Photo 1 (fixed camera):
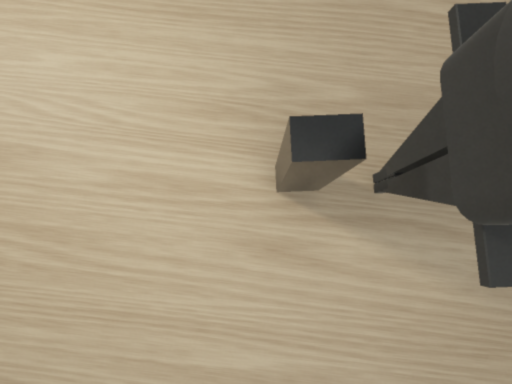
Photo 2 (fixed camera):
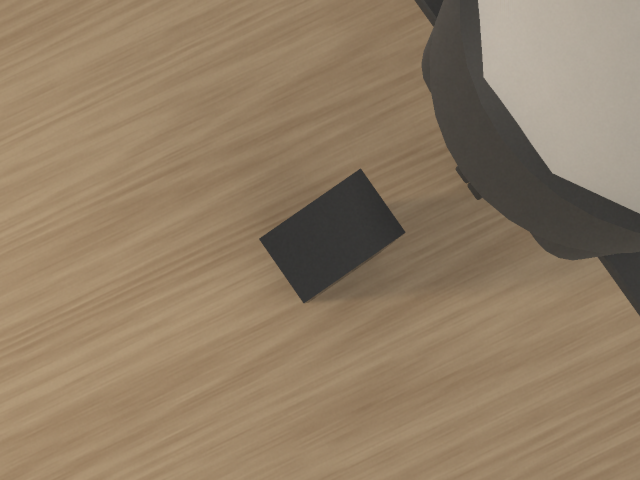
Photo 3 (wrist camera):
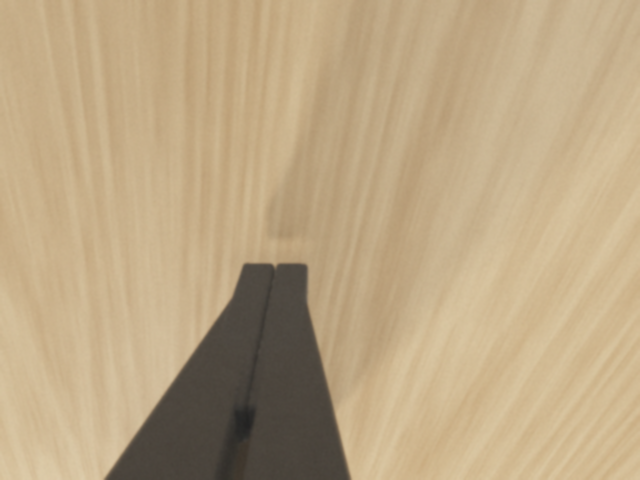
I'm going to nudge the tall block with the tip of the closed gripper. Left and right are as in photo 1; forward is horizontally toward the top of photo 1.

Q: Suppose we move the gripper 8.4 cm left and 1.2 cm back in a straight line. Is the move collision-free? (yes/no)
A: no
